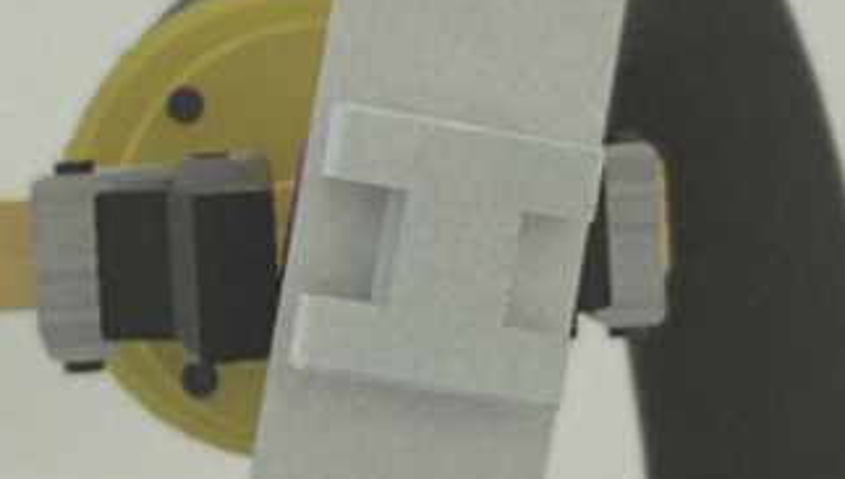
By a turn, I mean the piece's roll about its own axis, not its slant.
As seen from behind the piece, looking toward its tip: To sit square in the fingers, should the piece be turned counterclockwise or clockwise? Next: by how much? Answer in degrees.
clockwise, 13 degrees

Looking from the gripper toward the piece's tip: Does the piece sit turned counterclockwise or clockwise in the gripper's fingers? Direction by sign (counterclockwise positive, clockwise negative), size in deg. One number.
13
